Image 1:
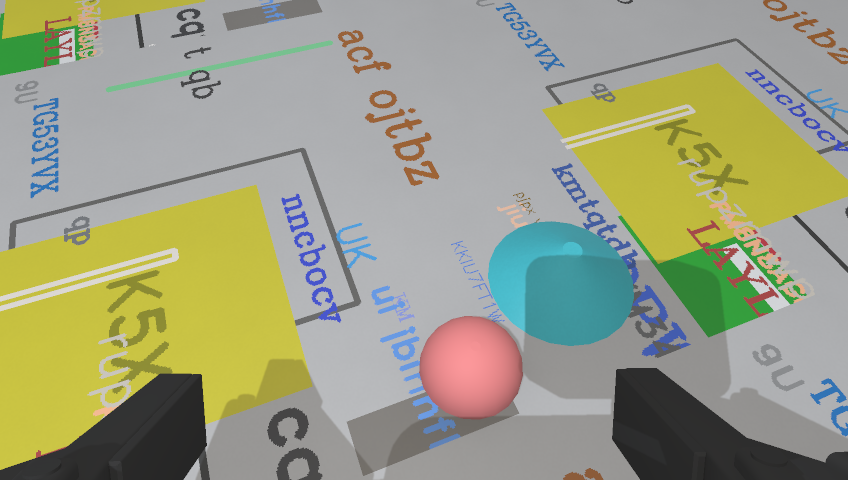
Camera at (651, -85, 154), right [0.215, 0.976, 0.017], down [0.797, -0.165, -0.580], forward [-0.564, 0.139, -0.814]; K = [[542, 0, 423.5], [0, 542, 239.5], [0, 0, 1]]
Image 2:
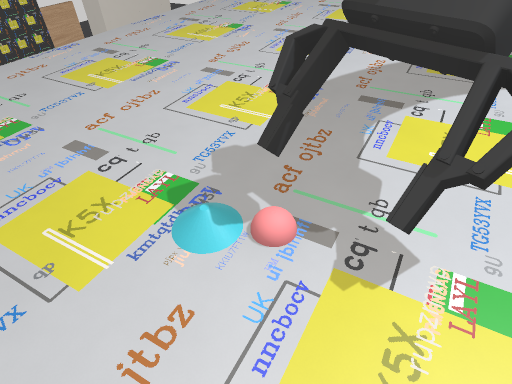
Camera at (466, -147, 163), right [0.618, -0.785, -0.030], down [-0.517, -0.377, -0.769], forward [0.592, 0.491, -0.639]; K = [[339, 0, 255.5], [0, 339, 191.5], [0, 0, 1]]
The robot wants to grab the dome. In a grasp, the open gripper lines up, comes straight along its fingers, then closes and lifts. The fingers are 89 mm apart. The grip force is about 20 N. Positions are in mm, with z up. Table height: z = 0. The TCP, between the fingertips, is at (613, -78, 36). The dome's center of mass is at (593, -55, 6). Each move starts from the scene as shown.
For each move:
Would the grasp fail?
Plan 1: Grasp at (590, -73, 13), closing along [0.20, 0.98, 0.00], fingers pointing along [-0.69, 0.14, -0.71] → Yes.
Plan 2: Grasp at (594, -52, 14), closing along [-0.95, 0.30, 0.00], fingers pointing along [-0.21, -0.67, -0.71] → Yes.
